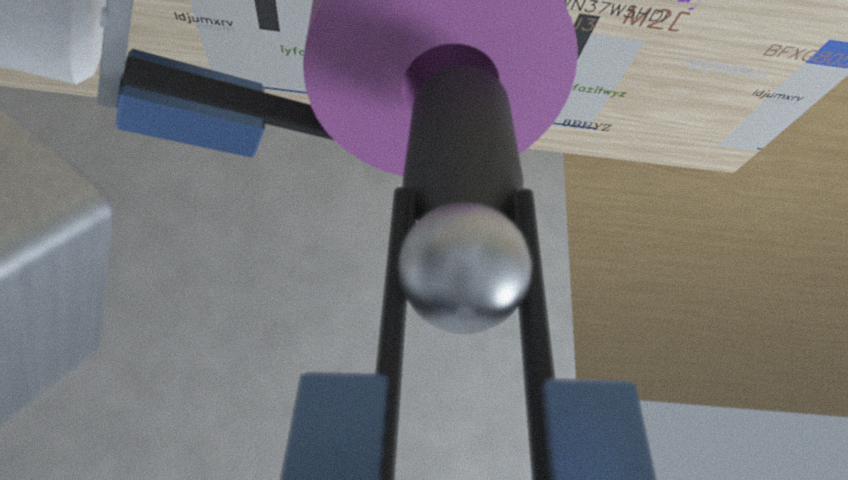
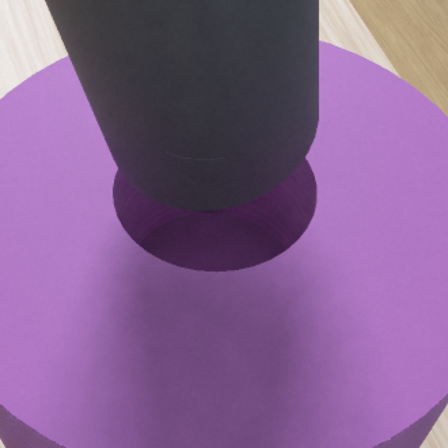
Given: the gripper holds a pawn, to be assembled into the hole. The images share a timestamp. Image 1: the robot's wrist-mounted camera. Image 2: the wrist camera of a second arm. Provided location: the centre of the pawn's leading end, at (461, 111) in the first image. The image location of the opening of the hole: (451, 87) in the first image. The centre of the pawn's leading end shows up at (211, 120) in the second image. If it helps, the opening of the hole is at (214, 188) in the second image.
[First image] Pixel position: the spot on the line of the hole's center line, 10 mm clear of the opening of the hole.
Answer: (453, 108)
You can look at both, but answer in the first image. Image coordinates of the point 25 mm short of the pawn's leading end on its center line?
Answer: (461, 155)
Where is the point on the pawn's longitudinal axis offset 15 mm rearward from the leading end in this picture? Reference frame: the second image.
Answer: (194, 41)
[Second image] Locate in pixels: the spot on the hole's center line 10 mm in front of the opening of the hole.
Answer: (216, 137)
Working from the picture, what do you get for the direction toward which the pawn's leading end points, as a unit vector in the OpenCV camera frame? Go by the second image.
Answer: [0.19, 0.38, 0.91]
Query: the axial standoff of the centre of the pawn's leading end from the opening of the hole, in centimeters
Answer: 1.11
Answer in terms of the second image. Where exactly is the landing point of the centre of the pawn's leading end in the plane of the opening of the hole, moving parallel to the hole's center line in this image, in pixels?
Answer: (209, 177)
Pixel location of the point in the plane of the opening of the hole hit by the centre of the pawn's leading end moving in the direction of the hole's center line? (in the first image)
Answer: (458, 88)
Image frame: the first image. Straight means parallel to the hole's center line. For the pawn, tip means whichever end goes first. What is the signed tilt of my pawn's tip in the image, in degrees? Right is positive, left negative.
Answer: 3°
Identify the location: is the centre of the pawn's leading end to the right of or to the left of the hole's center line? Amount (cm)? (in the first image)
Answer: 0.20 cm right
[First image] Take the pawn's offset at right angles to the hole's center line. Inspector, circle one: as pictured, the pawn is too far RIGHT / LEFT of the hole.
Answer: Right
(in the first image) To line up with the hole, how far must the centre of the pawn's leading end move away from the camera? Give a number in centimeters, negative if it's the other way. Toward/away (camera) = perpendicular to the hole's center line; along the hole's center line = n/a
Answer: -0.07
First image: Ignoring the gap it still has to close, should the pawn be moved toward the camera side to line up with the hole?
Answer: Yes
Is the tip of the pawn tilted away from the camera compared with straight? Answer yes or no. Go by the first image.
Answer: yes
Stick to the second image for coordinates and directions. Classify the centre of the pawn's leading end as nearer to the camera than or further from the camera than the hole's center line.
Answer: further
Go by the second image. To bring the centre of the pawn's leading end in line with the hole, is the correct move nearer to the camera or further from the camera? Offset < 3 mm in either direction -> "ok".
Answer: ok
